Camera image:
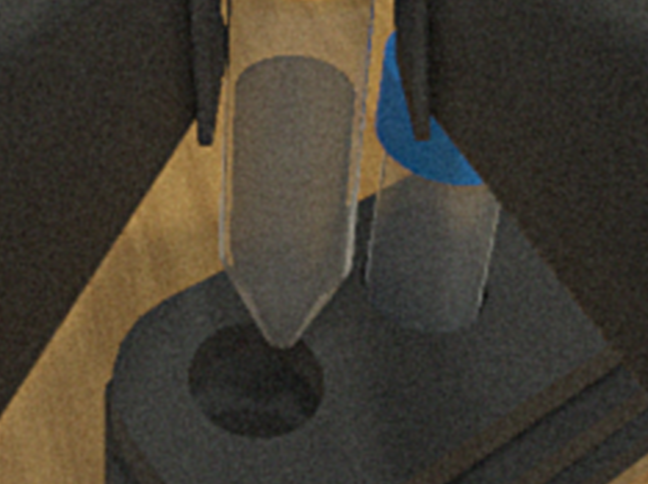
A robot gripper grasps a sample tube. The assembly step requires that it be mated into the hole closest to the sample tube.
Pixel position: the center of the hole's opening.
[256, 377]
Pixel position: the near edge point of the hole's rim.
[250, 437]
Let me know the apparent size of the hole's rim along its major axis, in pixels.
137
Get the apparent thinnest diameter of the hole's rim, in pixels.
114
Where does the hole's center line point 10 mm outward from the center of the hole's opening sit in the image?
[260, 327]
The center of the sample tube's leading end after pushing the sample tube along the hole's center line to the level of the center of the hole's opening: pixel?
[277, 367]
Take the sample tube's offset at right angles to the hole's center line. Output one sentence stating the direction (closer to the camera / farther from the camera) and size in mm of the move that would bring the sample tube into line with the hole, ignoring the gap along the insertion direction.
Move it 2.2 mm closer to the camera.
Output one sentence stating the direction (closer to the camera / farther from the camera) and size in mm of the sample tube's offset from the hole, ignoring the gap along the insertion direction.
The sample tube is 2.2 mm farther from the camera.
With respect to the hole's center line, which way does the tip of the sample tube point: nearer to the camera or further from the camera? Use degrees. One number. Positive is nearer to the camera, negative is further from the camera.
1
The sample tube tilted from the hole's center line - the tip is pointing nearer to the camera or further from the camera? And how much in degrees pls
1 degree nearer
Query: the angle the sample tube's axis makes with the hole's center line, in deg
2
